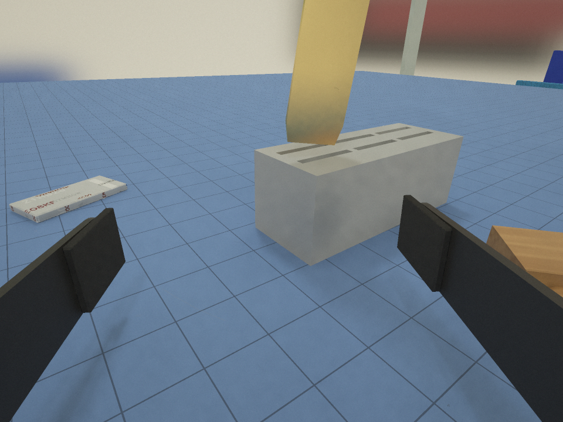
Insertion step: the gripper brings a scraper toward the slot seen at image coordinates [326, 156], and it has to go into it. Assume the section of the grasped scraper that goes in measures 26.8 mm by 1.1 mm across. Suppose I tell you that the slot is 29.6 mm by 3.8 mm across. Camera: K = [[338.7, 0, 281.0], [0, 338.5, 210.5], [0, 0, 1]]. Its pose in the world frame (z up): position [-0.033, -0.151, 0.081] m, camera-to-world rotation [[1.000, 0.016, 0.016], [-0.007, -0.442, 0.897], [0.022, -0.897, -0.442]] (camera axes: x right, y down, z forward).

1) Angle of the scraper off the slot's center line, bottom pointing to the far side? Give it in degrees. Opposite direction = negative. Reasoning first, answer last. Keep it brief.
If it were straight, the scraper would be seen about 75° from end-on
It's seen about 82° from end-on
Its top leans 82 - 75 = 7° to the far side, so its bottom points to the near side
Answer: -7
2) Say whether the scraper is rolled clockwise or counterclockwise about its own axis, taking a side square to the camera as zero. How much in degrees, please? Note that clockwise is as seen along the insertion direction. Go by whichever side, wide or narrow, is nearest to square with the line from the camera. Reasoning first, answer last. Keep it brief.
Across its bottom, its midline runs from (288, 142) to (333, 145)
Square to the camera, that would run from (285, 139) to (338, 148)
So it's rolled about 34° counterclockwise
Answer: 34° counterclockwise
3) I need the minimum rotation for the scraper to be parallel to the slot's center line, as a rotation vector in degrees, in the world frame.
[5, -8, 0]
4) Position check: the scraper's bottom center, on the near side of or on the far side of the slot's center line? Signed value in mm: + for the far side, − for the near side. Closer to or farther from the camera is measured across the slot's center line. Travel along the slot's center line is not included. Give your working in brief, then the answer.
Bottom at (311, 143), slot at (326, 156)
Gap along the axis ≈ 5.9 mm
Pushed straight in, it lands at (310, 157)
Its miss has a component of 2.6 px to the near side
Scale that way ≈ 0.7 px/mm
Offset = 2.6 / 0.7 = 3.7 mm
Answer: -3.7
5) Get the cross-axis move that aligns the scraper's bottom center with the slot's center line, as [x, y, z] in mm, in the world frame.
[6.7, 2.8, 0.0]
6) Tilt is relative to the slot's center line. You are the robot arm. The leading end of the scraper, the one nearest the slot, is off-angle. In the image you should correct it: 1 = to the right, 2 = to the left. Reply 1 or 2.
1
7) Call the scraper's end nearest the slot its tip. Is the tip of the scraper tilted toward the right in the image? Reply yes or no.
no
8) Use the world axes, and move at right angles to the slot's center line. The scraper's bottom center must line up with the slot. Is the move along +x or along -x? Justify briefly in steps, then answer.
Move right ≈ 6.3 mm, along [0.99, -0.13, 0.00]
Move to the far side ≈ 3.6 mm, along [0.13, 0.99, 0.00]
x: 6.3 × 0.99 + 3.6 × 0.13 = 6.7 mm
Answer: +x
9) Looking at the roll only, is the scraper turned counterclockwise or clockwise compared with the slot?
Clockwise
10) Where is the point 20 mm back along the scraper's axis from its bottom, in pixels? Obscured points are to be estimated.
(321, 92)
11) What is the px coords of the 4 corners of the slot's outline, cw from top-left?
(296, 161), (346, 149), (353, 151), (302, 163)
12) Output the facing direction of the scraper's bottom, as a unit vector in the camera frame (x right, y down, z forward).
[-0.15, 0.93, 0.35]
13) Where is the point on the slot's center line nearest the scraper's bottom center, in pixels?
(327, 142)
